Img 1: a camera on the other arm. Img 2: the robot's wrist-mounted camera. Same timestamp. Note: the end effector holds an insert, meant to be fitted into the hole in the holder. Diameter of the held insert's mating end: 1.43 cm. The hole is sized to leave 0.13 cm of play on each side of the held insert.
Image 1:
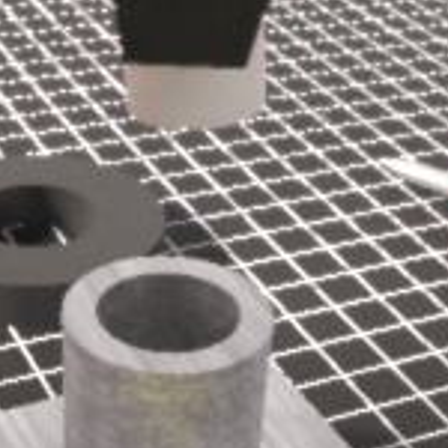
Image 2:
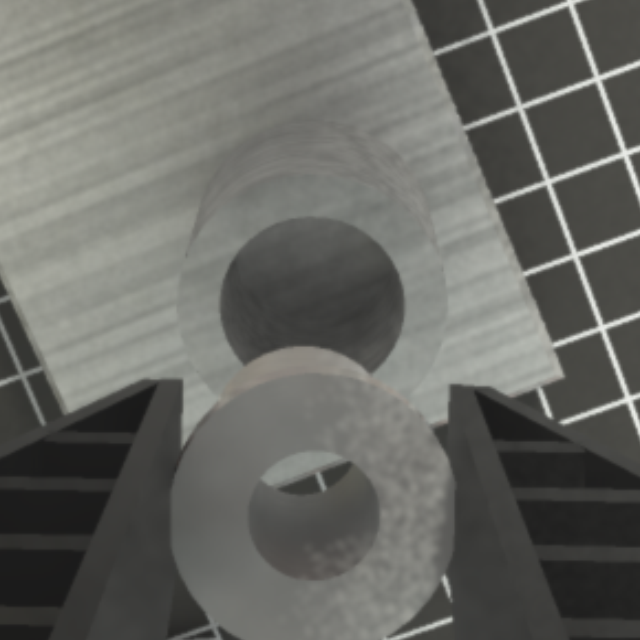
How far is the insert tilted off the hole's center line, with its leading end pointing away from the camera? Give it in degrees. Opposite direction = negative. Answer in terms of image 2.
+6
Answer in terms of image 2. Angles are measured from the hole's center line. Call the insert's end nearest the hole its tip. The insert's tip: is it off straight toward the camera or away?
Away, by 6°.
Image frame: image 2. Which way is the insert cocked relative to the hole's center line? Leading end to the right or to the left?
Left
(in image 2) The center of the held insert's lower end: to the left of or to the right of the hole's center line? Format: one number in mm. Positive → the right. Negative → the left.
-0.5
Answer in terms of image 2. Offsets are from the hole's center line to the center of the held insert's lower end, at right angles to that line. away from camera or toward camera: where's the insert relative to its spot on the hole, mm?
away from camera, 1.9 mm
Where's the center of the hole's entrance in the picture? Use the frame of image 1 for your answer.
(168, 311)
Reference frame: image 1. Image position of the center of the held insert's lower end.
(196, 103)
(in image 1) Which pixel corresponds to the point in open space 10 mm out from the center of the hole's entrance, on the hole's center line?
(171, 235)
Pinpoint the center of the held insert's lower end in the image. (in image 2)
(302, 438)
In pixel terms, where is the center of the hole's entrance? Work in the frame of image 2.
(312, 306)
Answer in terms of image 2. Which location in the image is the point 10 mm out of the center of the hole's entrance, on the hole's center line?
(311, 344)
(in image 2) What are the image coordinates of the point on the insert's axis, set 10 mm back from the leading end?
(308, 481)
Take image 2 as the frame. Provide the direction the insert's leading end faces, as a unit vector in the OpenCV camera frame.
[-0.05, -0.07, 1.00]
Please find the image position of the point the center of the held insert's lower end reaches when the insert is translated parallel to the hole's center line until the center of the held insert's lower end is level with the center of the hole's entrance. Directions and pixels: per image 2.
(306, 325)
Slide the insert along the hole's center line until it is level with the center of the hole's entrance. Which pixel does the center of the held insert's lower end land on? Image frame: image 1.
(184, 313)
